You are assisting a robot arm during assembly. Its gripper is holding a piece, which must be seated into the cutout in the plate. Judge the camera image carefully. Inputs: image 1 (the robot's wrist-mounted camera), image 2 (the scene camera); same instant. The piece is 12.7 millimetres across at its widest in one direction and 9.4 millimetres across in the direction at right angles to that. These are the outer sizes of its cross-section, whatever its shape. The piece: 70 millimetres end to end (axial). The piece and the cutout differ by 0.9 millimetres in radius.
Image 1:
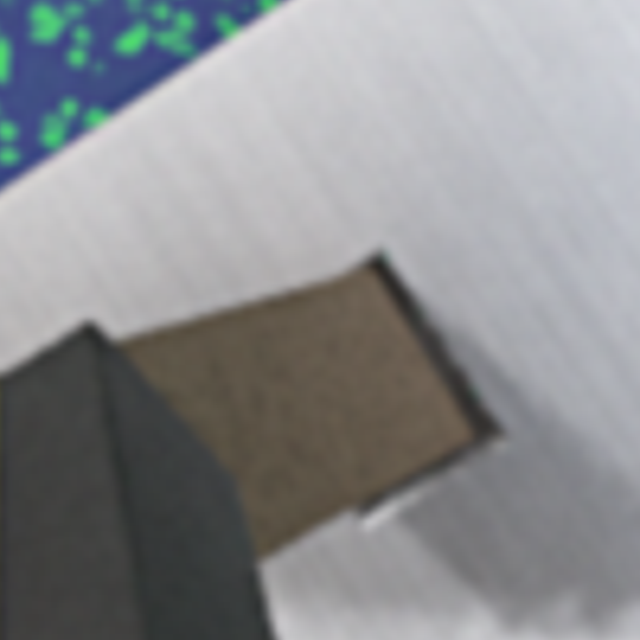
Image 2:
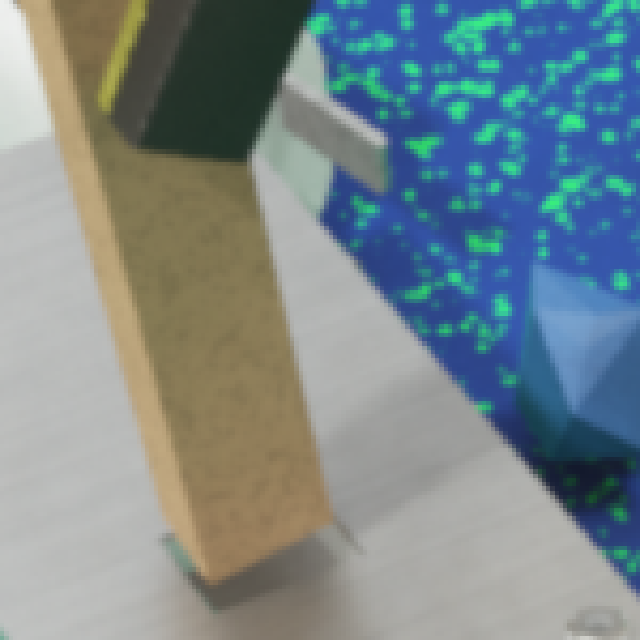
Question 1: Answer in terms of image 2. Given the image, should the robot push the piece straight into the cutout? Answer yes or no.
No. Tilt the piece's rear end 4° to the right and 10° further from the camera, pivoting on its tip. Shift the piece 0.08 cm to the right. Then guide it straight in.
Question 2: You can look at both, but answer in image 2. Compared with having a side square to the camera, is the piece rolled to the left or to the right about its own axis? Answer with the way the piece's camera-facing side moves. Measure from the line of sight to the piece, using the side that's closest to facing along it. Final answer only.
right
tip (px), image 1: (363, 385)
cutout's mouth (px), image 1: (371, 388)
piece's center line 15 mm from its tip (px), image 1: (285, 420)
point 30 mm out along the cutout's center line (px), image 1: (298, 493)
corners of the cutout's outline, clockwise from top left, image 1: (244, 339), (381, 253), (503, 439), (362, 522)
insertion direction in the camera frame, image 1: [0.30, -0.02, 0.95]
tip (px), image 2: (248, 518)
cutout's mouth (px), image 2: (260, 545)
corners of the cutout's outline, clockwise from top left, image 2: (162, 539), (304, 483), (359, 552), (216, 610)
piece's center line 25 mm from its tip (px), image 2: (199, 328)
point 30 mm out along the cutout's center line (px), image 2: (224, 273)
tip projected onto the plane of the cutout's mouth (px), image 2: (251, 546)
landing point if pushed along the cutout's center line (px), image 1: (370, 376)
